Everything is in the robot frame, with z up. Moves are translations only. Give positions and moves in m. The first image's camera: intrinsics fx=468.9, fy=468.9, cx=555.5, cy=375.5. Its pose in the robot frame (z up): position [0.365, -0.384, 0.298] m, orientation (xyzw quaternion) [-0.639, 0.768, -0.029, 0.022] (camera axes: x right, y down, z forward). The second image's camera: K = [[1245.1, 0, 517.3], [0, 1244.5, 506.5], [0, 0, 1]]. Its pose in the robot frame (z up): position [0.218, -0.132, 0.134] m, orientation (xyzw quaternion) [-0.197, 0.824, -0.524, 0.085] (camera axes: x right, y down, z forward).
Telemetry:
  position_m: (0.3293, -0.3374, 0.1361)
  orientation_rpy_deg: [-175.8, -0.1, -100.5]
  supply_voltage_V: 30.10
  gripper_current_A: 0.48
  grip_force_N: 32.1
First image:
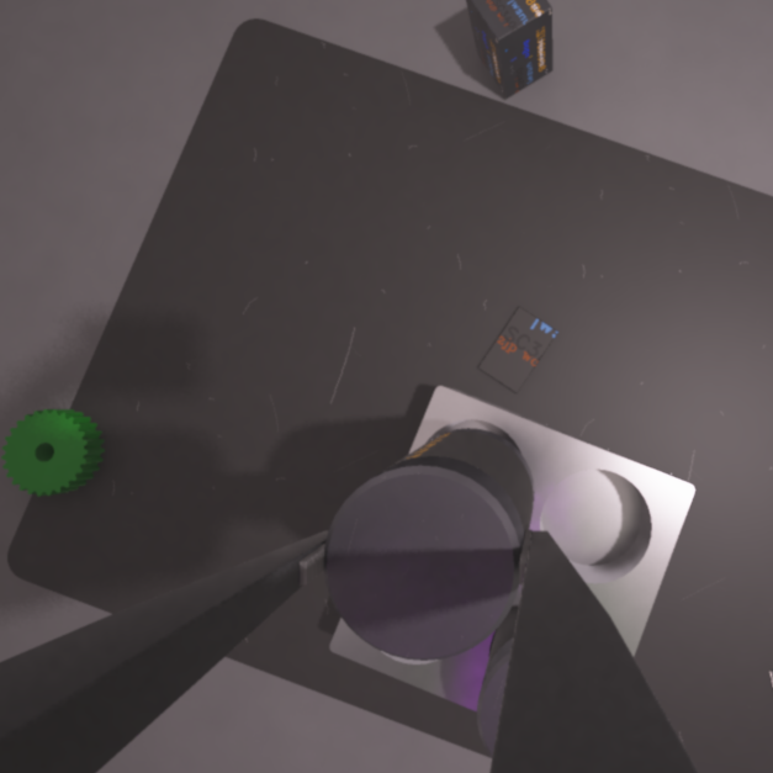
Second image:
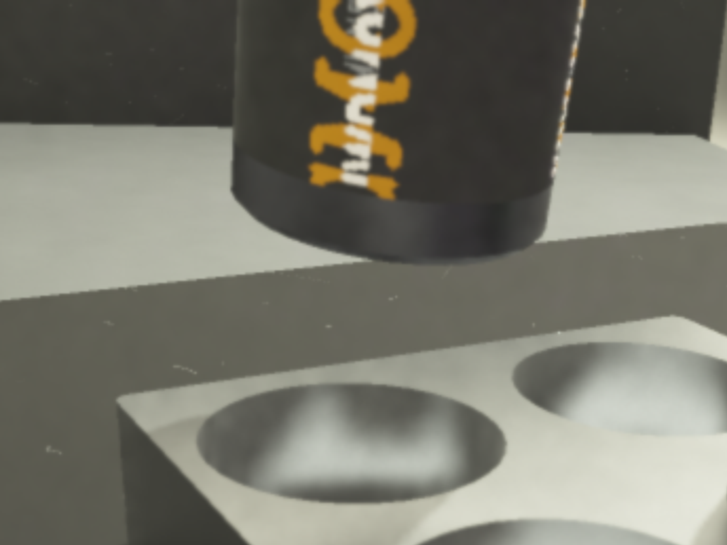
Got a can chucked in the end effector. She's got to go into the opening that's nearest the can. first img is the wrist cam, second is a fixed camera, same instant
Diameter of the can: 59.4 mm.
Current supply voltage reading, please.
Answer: 30.10 V
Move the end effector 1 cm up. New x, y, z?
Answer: (0.3293, -0.3374, 0.1461)
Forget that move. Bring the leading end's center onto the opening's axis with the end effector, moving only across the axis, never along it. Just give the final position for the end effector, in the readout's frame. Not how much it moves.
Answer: (0.3321, -0.3297, 0.1361)
